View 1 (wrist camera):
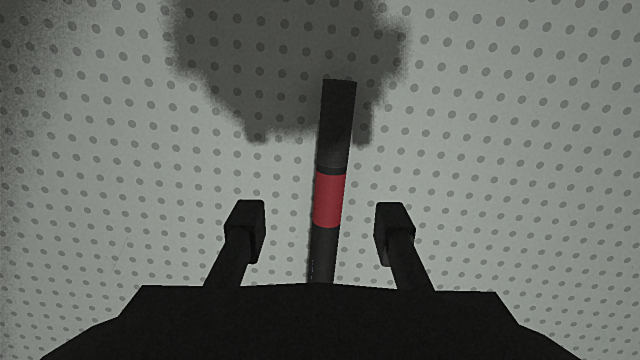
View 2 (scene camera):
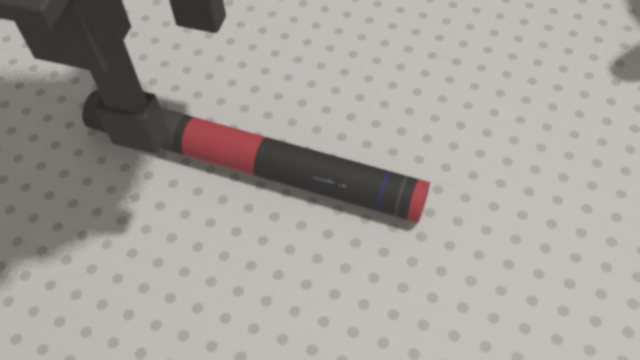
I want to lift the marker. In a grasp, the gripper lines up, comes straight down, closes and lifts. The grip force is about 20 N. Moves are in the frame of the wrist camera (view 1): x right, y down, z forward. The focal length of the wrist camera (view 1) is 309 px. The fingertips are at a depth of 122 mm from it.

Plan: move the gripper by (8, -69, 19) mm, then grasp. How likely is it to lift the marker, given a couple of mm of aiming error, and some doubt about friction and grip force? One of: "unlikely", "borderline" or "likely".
unlikely

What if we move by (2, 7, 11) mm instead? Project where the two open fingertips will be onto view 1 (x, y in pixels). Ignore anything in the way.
(274, 230) and (374, 231)

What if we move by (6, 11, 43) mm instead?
(291, 229) and (372, 231)
